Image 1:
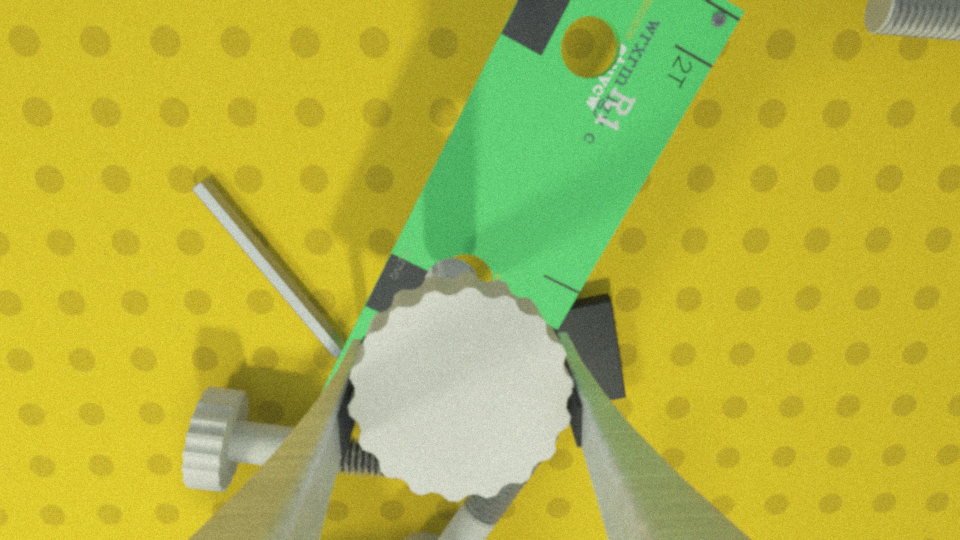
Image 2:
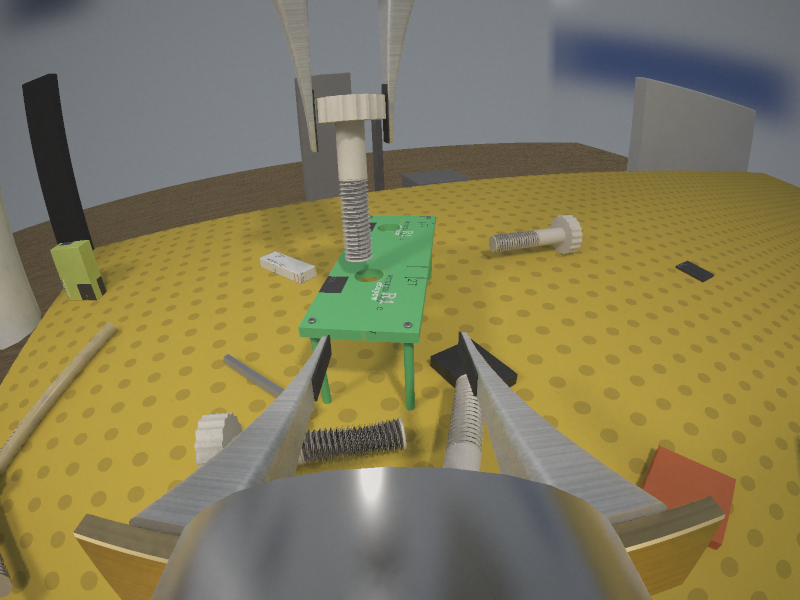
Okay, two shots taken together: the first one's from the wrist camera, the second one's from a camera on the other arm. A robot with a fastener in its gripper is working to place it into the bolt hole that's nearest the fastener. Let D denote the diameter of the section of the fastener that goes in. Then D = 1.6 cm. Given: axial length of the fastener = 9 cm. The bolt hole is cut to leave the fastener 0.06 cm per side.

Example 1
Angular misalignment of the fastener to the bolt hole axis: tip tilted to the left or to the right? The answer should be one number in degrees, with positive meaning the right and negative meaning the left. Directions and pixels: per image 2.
0

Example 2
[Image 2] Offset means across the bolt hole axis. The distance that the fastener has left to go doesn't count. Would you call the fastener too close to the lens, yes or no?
No

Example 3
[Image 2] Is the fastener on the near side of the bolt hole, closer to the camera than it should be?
No

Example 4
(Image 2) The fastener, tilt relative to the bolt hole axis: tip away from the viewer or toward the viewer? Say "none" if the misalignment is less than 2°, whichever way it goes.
toward

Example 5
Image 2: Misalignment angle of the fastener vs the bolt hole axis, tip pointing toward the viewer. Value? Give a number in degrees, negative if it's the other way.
+6

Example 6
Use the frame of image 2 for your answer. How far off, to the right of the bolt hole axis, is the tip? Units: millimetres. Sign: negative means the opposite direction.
-4.9

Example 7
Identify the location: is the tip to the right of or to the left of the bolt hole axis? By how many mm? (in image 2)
left, 4.9 mm
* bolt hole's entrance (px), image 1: [465, 280]
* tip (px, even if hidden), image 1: [451, 283]
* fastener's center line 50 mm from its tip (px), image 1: [455, 331]
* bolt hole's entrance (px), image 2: [368, 275]
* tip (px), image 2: [359, 258]
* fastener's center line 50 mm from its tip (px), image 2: [352, 171]
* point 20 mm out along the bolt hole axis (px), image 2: [366, 243]
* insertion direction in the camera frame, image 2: [0.03, 0.86, 0.50]
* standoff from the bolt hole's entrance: 10.5 mm
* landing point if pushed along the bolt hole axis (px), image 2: [360, 274]
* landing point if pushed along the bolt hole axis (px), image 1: [451, 272]

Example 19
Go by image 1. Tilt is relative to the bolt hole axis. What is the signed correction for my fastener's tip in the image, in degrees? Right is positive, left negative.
2°

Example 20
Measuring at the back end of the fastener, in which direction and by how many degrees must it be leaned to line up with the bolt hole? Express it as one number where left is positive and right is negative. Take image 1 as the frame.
+2°
